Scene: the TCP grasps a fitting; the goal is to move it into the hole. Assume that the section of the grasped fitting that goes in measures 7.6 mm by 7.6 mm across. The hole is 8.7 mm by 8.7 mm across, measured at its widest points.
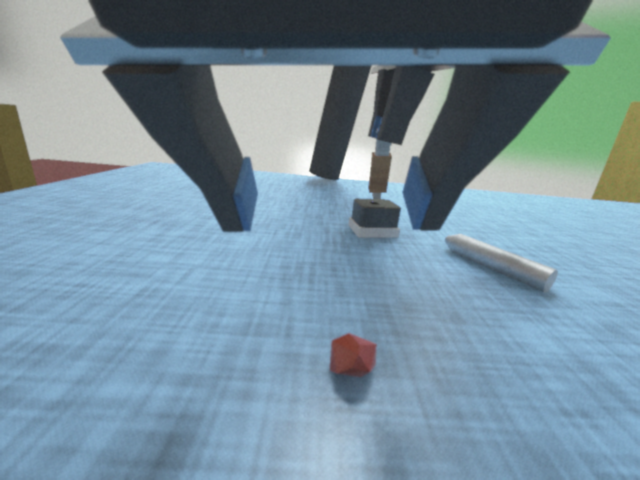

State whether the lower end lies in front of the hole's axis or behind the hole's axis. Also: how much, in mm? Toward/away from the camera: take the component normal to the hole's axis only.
Can't tell exactly from this view: probably between 12.0 mm in front and 6.0 mm behind. I'd look again from closer, or from another side.

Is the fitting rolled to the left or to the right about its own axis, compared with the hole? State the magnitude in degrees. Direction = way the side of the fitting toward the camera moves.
Unclear from this view: probably between 51 degrees left and 9 degrees right. A closer look or another angle would help.

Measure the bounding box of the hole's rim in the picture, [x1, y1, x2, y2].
[369, 202, 380, 204]

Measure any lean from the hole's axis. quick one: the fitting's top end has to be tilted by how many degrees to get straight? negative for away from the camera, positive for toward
-18°

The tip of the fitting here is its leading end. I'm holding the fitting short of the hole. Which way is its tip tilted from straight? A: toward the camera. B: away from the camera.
B

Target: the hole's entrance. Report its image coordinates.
(374,203)

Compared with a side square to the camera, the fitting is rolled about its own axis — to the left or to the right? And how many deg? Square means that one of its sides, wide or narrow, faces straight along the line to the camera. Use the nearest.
Hard to tell from this view: probably between 40 degrees left and 21 degrees right. I'd look again from closer, or from another side.

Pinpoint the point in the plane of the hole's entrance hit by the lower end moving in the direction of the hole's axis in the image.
(375,202)

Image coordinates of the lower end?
(376,197)

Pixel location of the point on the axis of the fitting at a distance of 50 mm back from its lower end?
(382,148)

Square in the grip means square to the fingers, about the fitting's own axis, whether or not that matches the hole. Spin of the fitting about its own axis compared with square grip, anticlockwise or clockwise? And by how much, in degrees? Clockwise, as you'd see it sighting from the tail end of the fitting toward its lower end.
Unclear from this view: somewhere between 60 degrees clockwise and 0 degrees. A closer look or another angle would help.

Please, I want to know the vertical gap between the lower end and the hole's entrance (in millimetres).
5.5 mm
